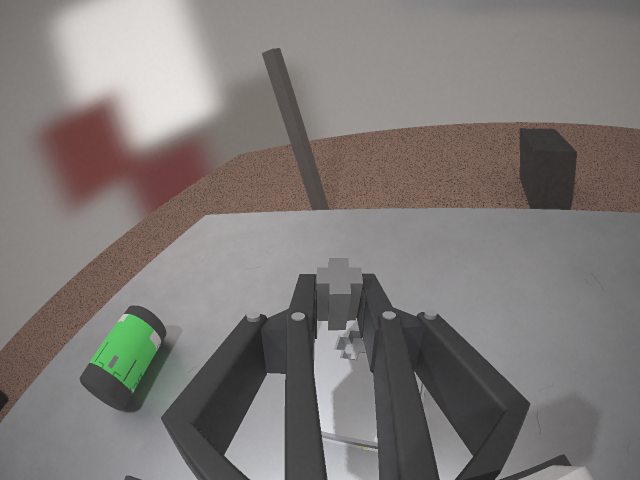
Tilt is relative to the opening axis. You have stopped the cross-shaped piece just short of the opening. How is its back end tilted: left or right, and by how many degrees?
Right, 15°
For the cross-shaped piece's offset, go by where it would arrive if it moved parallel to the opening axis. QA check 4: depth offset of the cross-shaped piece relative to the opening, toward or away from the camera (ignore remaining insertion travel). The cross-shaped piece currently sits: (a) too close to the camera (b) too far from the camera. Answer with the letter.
a
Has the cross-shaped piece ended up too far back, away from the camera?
No
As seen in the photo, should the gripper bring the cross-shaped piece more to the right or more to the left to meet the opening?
It should bring it more to the right.
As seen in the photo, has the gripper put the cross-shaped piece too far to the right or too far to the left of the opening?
It has put it too far to the left.
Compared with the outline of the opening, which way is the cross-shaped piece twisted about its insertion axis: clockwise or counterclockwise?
It's twisted counterclockwise.
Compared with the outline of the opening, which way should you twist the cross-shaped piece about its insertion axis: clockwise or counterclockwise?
Twist it clockwise.
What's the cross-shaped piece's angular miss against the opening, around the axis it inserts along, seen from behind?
18 degrees counterclockwise
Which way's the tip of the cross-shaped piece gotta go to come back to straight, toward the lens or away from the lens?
Toward
